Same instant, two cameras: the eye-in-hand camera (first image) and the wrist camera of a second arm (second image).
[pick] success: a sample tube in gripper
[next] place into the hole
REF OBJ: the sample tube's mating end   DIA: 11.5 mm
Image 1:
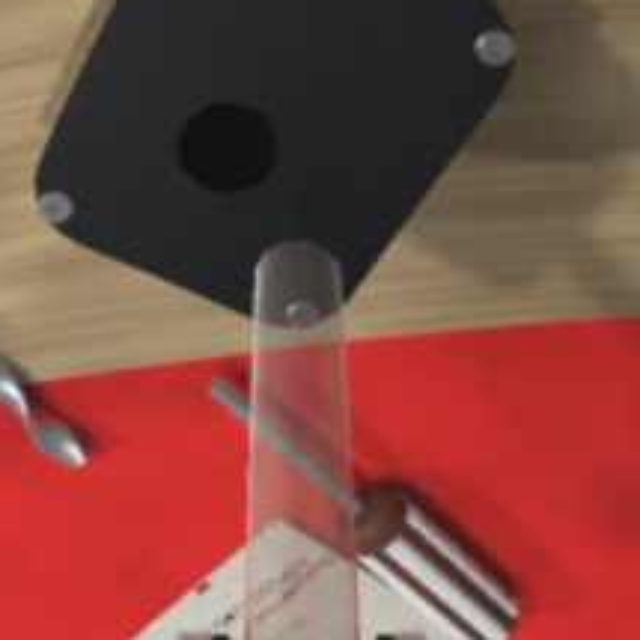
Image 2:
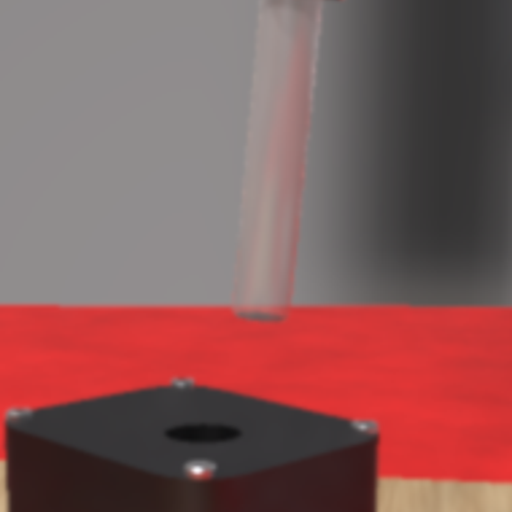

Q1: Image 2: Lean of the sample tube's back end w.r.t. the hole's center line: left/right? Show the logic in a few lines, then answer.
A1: Tip at [260, 316]
50 mm back along its center line: [285, 59]
If it were straight, that would be at [263, 58]
The difference has a component of 22.2 px right
At about 5.23 px/mm, that's 22.2 / 5.23 = 4.2 mm
Its back end leans asin(4.2 / 50) = 5° that way, so its tip points left
=> right

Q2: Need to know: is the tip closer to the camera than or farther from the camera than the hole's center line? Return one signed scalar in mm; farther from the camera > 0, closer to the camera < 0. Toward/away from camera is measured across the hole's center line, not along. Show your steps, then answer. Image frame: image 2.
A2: Image 2: tip at [260, 316], hole at [203, 433]
Image 1: tip at [297, 271], hole at [227, 149]
Let g be the gap along the axis, d the offset away from image 2's camera, and s the offset to the right in image 2
s ≈ 11.2 mm
In image 2 it looks 23.3 mm out along the axis: 0.97 g + 0.25 d - 0.01 s = 23.3
In image 1 it looks 11.2 mm across the axis (right is positive): 0.91 d + 0.41 s = 11.2
Solving: g = 22.3 mm, d = 7.3 mm
=> 7.3

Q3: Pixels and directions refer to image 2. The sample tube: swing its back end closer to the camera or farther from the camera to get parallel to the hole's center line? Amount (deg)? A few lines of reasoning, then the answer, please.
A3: If it were straight, the sample tube would be seen about 81° from end-on
It's seen about 79° from end-on
Its back end leans 81 - 79 = 2° closer to the camera, so its tip points farther from the camera
=> 2 deg farther

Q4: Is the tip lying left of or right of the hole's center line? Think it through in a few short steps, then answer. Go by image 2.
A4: Tip at [260, 316], hole at [203, 433]
Gap along the axis ≈ 22.2 mm
Pushed straight in, it lands at [259, 424]
Its miss has a component of 55.9 px right
Scale that way ≈ 4.99 px/mm
Offset = 55.9 / 4.99 = 11.2 mm
=> right
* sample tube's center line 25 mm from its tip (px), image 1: [299, 394]
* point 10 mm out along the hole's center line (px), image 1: [224, 177]
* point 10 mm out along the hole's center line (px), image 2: [203, 383]
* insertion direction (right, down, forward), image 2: [-0.02, 0.98, 0.21]
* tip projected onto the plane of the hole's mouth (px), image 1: [295, 197]

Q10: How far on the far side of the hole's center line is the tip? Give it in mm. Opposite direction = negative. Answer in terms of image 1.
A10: 8.2

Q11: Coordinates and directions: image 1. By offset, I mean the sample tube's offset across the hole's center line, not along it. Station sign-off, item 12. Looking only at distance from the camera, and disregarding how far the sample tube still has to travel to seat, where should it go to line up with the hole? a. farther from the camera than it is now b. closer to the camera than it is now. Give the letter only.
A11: b
